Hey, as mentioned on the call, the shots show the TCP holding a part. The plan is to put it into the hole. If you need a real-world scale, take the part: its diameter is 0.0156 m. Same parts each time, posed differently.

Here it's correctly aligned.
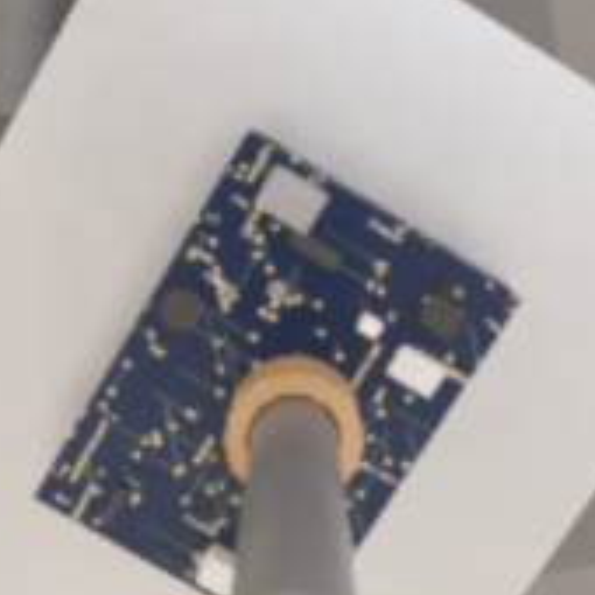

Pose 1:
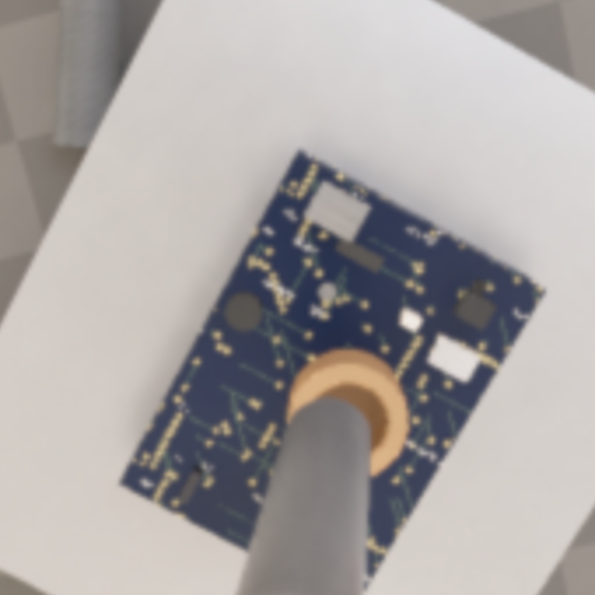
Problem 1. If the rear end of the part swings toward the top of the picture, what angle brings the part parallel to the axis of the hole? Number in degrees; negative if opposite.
1
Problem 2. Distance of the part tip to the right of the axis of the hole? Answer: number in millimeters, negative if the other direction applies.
-4.1
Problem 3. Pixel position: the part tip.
[328, 439]
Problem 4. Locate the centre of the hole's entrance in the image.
[347, 423]
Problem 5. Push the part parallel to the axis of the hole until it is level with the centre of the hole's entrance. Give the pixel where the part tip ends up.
[328, 400]

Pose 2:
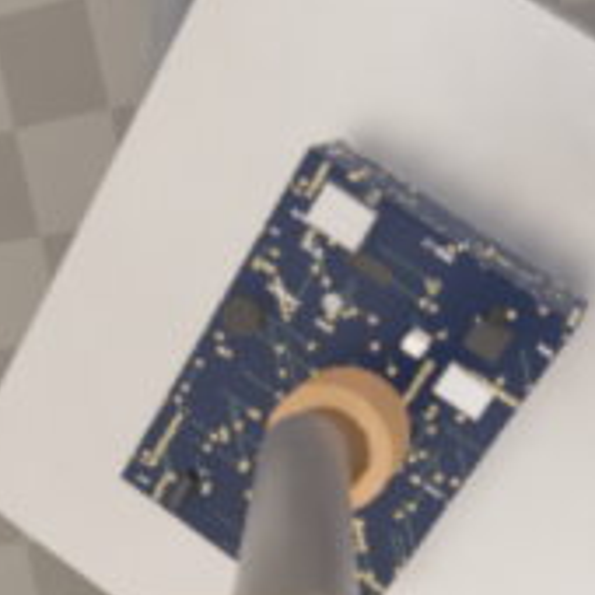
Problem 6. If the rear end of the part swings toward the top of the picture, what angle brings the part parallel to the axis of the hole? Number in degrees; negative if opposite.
-4
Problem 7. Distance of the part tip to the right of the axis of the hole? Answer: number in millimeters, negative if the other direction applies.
-1.7
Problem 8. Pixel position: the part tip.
[304, 453]
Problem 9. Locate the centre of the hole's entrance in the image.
[326, 450]
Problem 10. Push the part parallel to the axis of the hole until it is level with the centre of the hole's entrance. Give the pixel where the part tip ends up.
[318, 439]

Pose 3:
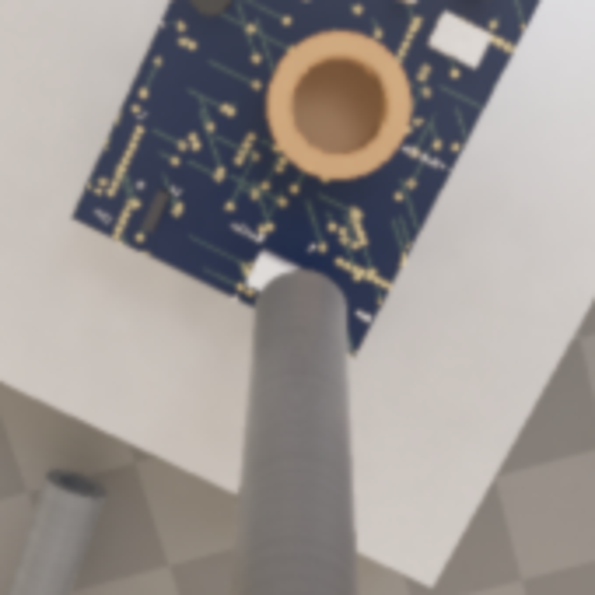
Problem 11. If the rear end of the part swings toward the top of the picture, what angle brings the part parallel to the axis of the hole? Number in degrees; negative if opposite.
20
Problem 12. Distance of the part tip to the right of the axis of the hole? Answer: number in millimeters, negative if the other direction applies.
-6.6
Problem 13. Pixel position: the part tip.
[300, 310]
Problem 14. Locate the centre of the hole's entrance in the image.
[339, 106]
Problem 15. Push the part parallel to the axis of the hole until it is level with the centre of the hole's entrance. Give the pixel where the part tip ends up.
[300, 302]

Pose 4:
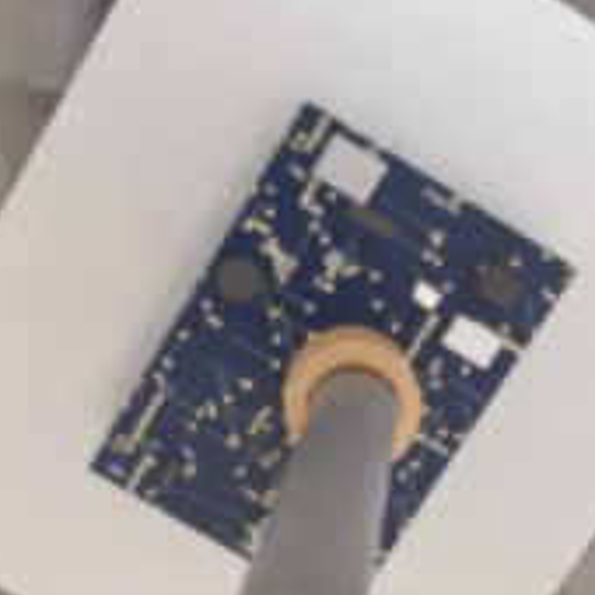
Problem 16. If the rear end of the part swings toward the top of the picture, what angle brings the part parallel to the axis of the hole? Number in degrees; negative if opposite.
4
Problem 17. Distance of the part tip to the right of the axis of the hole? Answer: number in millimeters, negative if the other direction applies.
0.1
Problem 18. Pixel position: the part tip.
[354, 414]
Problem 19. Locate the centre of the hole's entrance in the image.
[353, 409]
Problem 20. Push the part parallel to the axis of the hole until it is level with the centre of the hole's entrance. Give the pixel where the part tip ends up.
[353, 409]

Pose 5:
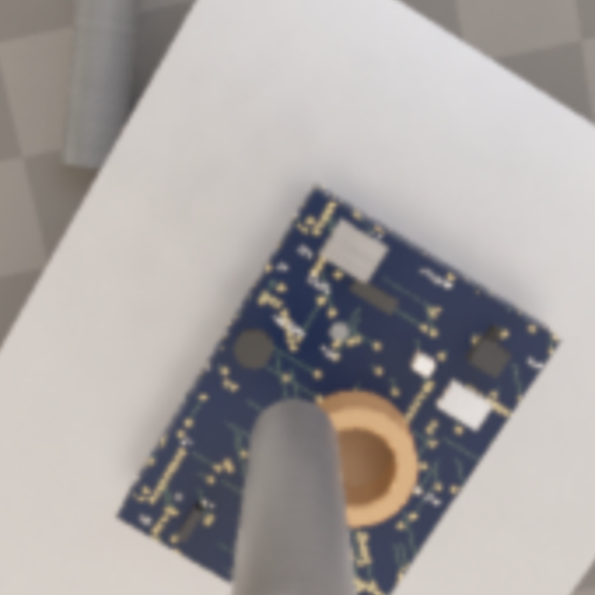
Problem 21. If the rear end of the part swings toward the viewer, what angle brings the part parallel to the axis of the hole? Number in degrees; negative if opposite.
1
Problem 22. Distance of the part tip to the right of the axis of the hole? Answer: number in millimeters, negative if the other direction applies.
-11.5
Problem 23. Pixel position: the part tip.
[294, 441]
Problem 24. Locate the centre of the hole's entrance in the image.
[355, 468]
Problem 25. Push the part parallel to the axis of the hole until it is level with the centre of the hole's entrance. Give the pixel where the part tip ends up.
[296, 410]

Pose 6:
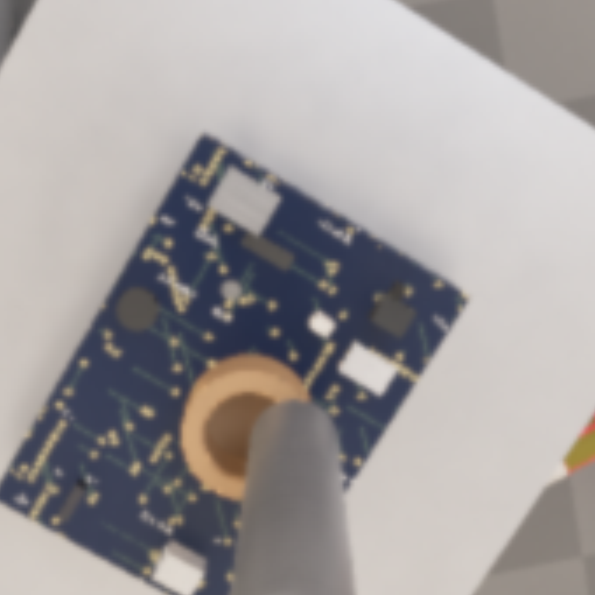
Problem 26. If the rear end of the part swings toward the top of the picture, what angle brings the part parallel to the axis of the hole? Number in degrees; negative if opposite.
1
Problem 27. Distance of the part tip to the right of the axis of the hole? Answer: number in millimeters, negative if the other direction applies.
8.2
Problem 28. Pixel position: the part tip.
[294, 441]
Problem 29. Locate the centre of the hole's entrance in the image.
[248, 436]
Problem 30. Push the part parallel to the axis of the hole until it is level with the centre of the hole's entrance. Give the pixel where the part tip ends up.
[293, 434]

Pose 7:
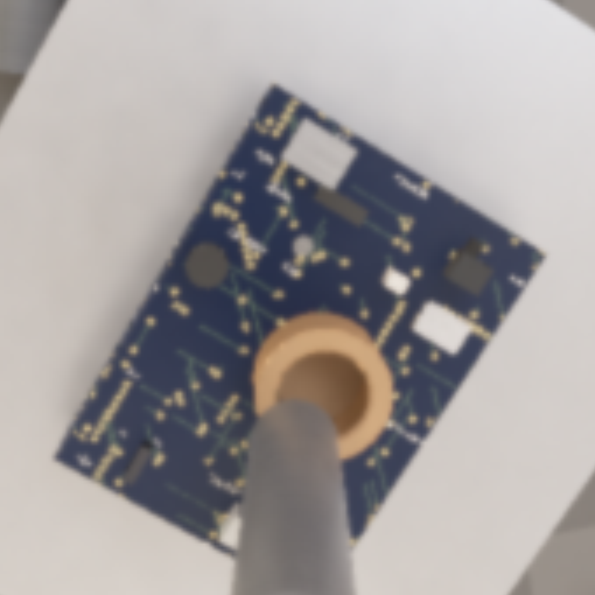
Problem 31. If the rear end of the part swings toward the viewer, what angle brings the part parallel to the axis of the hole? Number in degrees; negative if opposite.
-1
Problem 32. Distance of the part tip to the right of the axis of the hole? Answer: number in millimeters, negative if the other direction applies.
-6.9
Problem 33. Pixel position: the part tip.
[294, 441]
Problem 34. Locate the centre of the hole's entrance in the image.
[324, 396]
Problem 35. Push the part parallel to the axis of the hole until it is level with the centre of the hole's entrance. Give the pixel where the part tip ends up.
[293, 439]
